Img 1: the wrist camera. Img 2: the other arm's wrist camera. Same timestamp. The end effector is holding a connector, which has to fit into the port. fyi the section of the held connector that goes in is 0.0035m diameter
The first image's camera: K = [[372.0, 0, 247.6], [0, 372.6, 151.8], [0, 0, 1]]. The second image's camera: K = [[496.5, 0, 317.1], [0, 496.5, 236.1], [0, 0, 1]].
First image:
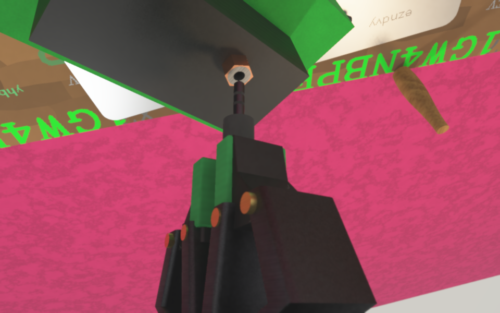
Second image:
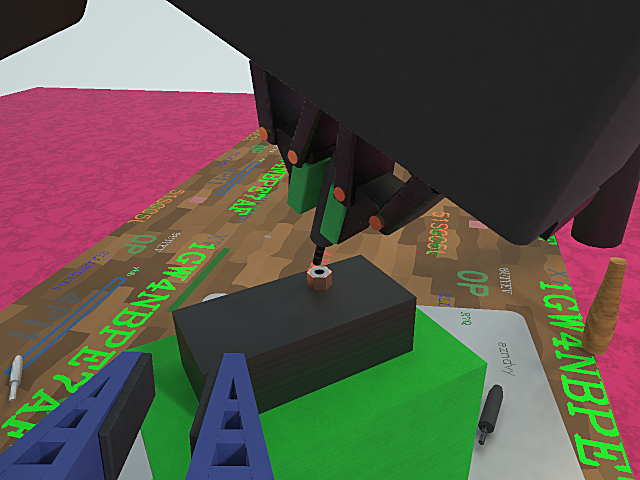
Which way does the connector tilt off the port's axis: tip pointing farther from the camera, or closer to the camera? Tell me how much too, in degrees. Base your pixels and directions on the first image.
closer, 13 deg
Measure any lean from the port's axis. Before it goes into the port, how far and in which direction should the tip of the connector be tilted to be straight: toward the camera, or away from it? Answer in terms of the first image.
13° away from the camera
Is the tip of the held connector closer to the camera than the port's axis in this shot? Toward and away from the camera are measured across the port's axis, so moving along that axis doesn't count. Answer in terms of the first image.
yes
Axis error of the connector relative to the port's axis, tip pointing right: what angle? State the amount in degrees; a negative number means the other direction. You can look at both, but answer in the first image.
15
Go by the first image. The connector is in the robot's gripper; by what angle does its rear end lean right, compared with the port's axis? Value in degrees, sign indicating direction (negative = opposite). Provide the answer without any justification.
-15
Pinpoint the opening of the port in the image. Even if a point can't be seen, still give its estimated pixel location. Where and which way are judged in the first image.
(239, 76)
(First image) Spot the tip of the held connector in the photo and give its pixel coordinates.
(239, 83)
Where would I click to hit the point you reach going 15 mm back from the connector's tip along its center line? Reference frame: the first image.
(238, 124)
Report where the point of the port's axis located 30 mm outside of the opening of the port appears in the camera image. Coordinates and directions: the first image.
(260, 142)
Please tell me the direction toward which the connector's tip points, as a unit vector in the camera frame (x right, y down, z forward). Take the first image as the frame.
[0.00, -0.92, 0.39]
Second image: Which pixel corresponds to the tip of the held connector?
(316, 263)
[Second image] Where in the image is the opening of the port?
(319, 271)
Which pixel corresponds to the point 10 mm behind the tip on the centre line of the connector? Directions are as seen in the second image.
(321, 245)
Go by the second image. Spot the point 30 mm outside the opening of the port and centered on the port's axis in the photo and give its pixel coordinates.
(317, 201)
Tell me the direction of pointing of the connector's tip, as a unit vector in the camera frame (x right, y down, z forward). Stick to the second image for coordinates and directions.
[-0.17, 0.71, 0.68]
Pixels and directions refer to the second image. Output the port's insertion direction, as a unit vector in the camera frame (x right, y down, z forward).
[0.03, 0.89, 0.46]
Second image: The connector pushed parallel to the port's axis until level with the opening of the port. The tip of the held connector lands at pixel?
(316, 272)
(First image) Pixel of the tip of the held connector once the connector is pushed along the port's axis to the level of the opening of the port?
(236, 74)
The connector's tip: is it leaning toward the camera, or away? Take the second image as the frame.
away
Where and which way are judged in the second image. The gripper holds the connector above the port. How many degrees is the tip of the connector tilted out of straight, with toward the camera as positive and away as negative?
-17°
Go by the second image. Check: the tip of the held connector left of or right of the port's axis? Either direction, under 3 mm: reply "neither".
neither
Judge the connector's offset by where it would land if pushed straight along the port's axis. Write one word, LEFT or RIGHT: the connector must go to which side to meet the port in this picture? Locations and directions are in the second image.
RIGHT
